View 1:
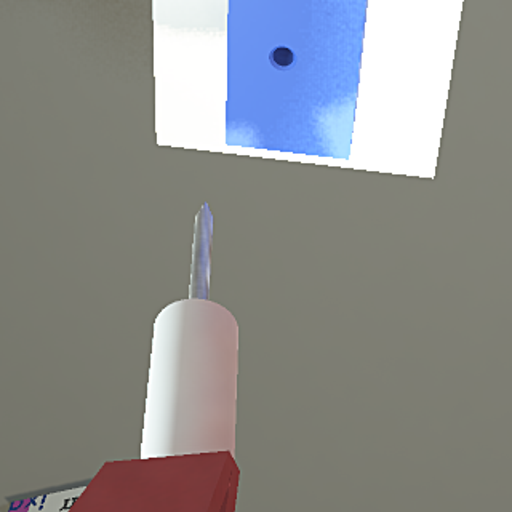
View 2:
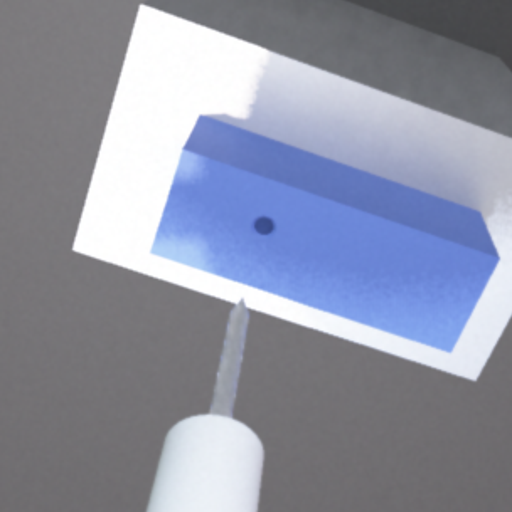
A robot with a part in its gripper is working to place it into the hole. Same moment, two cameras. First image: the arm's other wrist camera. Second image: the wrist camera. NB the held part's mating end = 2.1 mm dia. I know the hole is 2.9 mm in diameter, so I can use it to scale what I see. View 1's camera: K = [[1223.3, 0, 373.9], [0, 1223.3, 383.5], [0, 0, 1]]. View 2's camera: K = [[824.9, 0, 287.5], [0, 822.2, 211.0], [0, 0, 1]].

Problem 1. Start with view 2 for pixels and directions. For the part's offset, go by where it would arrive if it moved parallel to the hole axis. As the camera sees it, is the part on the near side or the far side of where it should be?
the near side
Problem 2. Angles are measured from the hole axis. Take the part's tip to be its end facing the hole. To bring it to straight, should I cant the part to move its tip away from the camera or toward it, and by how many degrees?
Tip away from the camera, 7°
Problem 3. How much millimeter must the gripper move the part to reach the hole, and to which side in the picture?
1.1 mm to the right
